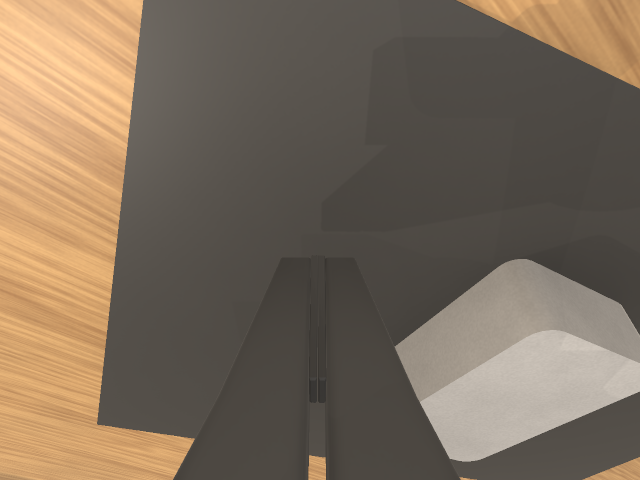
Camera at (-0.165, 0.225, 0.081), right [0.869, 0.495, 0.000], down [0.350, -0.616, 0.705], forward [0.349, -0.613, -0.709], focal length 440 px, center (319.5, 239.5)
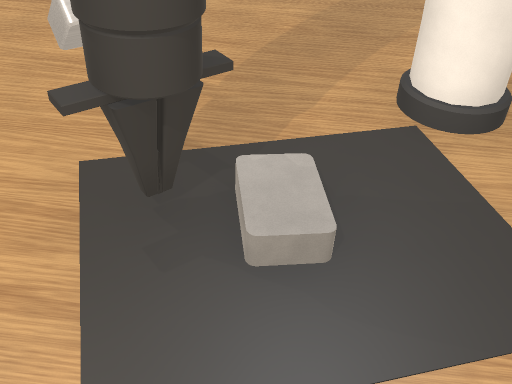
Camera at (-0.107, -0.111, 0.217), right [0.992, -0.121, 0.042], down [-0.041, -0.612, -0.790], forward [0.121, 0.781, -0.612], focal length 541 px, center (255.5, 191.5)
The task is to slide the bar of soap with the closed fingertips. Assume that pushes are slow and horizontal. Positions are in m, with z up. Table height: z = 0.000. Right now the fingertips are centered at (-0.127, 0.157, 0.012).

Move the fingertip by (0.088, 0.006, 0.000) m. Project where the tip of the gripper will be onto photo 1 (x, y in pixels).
(585, 353)

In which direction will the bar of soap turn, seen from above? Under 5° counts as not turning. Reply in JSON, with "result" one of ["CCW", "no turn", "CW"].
{"result": "CW"}
